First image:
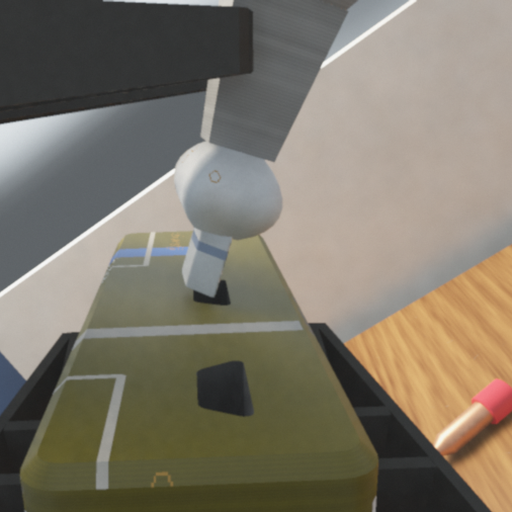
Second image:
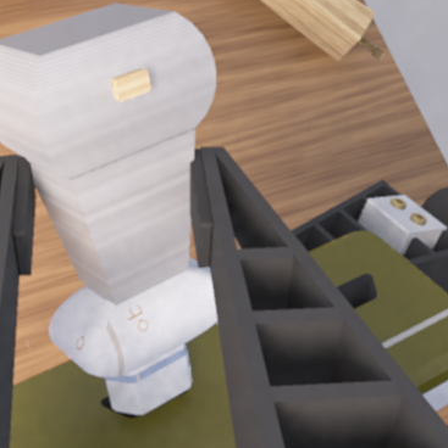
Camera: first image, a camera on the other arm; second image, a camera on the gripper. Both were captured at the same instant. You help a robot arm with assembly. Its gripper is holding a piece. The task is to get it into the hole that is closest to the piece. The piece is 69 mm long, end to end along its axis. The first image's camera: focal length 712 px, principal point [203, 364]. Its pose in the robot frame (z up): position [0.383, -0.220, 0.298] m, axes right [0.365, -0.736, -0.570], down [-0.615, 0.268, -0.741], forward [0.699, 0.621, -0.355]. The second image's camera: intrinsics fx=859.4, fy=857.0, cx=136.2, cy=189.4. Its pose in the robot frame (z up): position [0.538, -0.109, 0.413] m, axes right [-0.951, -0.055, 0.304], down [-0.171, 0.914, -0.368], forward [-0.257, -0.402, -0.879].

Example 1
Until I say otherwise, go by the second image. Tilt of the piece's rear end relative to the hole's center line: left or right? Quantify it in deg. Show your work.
Tip at [159, 394]
50 mm back along its center line: [106, 144]
If it were straight, that would be at [159, 183]
The difference has a component of 55.6 px left
At about 6.5 px/mm, that's 55.6 / 6.5 = 8.6 mm
Its rear end leans asin(8.6 / 50) = 10° that way, so its tip points right
Answer: Left, 10°
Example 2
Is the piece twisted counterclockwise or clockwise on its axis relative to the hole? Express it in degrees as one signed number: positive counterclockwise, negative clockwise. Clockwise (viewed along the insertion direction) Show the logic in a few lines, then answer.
Across its tip, its midline runs from [122, 415] to [194, 375]
Matched to the hole, that would run from [121, 413] to [195, 376]
So it's rolled about 4° counterclockwise
Answer: 4
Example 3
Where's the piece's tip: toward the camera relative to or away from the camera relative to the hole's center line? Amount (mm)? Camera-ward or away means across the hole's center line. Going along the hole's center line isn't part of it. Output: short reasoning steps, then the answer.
The second image: tip at [159, 394], hole at [151, 392]
The first image: tip at [196, 282], hole at [210, 292]
Let g be the gap along the axis, d the offset away from the second image's camera, and s the offset to the right in the second image
s ≈ 1.5 mm
In the second image it looks -0.5 mm out along the axis: 0.61 g + 0.8 d - 0.01 s = -0.5
In the first image it looks 2.0 mm out along the axis: 0.96 g - 0.13 d - 0.23 s = 2.0
Solving: g = 2.1 mm, d = -2.2 mm
Answer: Toward, 2.2 mm
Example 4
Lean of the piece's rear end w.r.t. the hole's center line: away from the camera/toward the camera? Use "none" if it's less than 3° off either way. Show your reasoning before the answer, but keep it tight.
If it were straight, the piece would be seen about 37° from end-on
It's seen about 53° from end-on
Its rear end leans 53 - 37 = 16° away from the camera, so its tip points toward the camera
Answer: Away
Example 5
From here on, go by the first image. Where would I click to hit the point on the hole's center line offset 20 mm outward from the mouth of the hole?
[207, 186]
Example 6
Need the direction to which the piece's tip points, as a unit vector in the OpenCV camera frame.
[-0.28, 0.90, 0.33]
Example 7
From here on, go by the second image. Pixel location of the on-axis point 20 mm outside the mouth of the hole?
[150, 320]
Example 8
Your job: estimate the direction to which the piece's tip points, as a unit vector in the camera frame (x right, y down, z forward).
[0.18, 0.90, 0.40]
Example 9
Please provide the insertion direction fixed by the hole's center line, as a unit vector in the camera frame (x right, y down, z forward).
[0.01, 0.77, 0.63]
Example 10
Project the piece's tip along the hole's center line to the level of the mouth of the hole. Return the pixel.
[159, 401]
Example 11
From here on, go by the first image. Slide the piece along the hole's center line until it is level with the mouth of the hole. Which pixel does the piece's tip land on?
[197, 292]
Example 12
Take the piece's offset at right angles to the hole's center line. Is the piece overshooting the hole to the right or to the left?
left
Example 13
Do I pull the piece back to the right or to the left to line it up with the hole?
right
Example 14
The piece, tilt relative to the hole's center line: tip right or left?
Left
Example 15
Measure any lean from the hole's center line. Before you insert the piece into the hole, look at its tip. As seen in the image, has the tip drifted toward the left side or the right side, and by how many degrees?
The left side, 18 degrees
